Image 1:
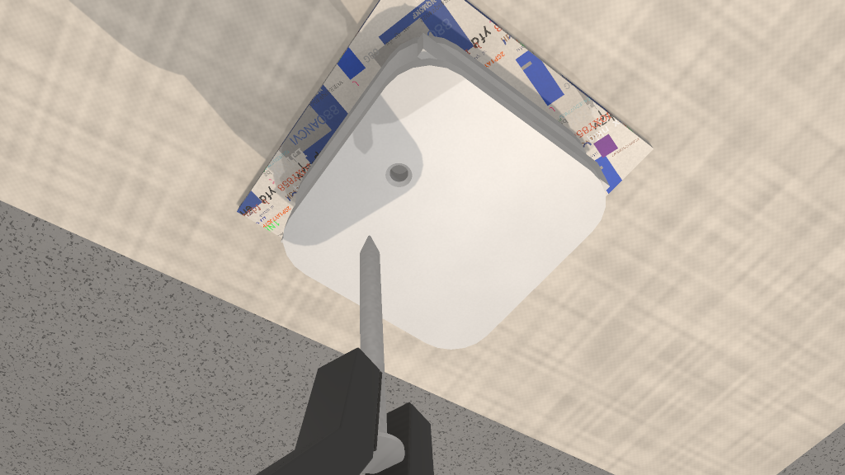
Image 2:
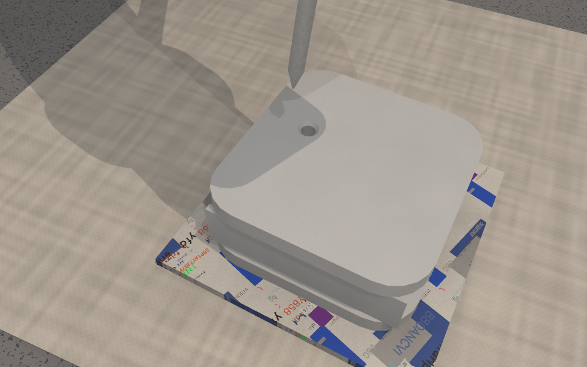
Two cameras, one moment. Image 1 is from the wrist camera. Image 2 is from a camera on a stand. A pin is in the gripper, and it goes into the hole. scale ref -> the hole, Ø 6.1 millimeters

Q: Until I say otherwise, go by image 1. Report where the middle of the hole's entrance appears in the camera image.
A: (398, 175)
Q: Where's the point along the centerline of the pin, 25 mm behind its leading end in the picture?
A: (370, 292)
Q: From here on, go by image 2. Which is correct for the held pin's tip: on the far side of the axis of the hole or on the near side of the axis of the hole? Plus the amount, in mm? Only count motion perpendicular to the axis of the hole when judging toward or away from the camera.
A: 8.0 mm to the near side
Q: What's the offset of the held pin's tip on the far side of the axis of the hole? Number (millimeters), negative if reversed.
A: -8.0
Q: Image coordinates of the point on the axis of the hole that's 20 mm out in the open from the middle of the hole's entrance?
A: (311, 90)
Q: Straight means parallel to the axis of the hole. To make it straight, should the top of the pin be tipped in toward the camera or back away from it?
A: It should be tipped 4 degrees back away from the camera.
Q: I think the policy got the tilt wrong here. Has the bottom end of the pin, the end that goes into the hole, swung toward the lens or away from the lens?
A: away
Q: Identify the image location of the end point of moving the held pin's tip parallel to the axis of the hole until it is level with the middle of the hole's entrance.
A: (290, 142)
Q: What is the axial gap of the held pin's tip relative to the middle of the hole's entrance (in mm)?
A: 27.7
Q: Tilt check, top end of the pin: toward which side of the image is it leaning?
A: Right
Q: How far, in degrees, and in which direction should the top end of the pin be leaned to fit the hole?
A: 5° to the left
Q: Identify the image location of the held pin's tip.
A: (293, 87)
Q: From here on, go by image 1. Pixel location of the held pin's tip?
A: (369, 236)
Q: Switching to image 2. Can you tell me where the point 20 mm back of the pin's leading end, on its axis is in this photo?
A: (300, 43)
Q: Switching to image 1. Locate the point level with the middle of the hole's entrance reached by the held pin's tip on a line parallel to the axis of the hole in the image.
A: (375, 193)
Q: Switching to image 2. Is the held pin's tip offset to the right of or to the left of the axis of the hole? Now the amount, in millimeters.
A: 6.6 mm left
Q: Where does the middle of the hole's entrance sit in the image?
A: (308, 128)
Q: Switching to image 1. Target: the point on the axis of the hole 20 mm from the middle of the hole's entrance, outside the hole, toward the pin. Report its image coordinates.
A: (396, 204)
